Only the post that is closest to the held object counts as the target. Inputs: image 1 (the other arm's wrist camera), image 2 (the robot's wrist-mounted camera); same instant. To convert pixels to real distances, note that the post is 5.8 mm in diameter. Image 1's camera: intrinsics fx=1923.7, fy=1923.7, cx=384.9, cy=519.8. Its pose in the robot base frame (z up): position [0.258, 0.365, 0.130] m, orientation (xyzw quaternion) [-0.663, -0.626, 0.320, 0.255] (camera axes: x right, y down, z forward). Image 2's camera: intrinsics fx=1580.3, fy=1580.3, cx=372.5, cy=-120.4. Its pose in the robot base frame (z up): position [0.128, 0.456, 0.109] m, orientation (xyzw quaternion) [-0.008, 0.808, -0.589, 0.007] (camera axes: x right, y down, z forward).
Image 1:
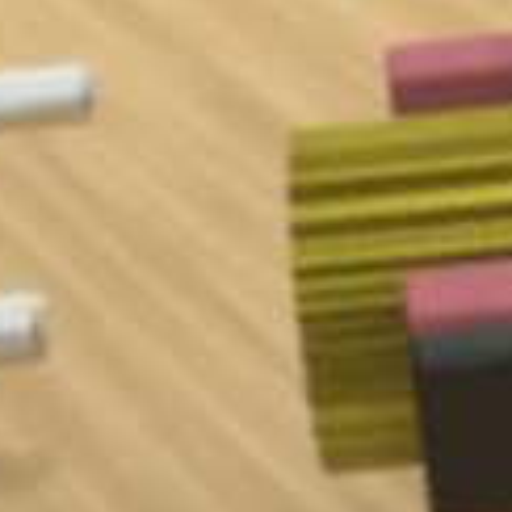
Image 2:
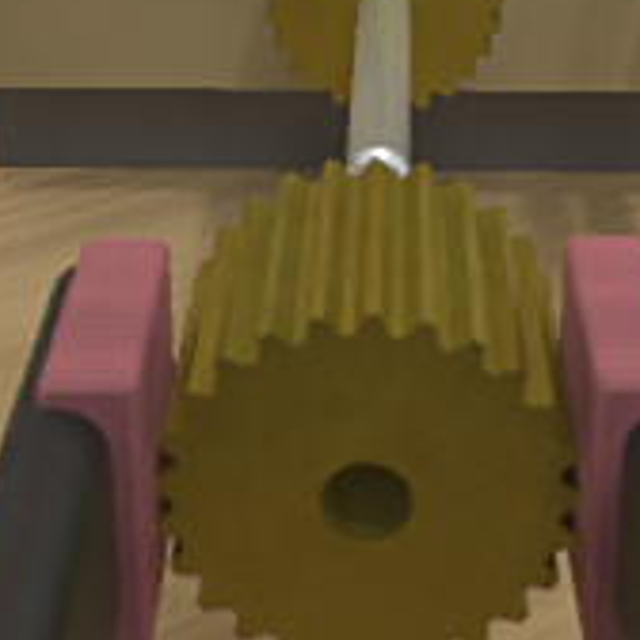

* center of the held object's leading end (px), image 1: [310, 303]
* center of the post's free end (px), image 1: [48, 327]
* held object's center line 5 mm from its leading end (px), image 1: [372, 297]
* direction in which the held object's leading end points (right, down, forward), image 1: [-0.99, 0.09, 0.06]
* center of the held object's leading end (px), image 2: [372, 320]
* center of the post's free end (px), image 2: [377, 182]
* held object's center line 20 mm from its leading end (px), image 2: [366, 496]
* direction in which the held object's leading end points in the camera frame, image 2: [0.02, -0.30, 0.95]
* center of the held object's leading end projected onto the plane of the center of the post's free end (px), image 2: [377, 182]
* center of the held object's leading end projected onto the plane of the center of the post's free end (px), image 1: [48, 328]
